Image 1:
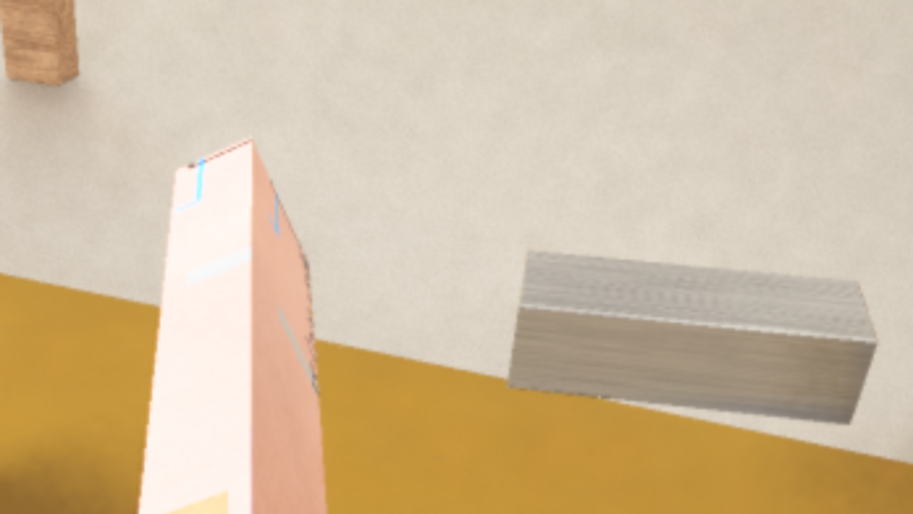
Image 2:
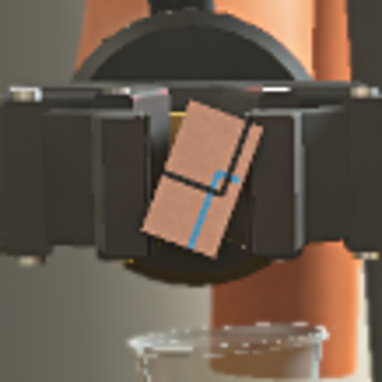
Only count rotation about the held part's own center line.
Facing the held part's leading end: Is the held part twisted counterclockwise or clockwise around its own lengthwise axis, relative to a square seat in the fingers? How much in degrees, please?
Clockwise, 22 degrees

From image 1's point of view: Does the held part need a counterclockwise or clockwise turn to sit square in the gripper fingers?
Clockwise
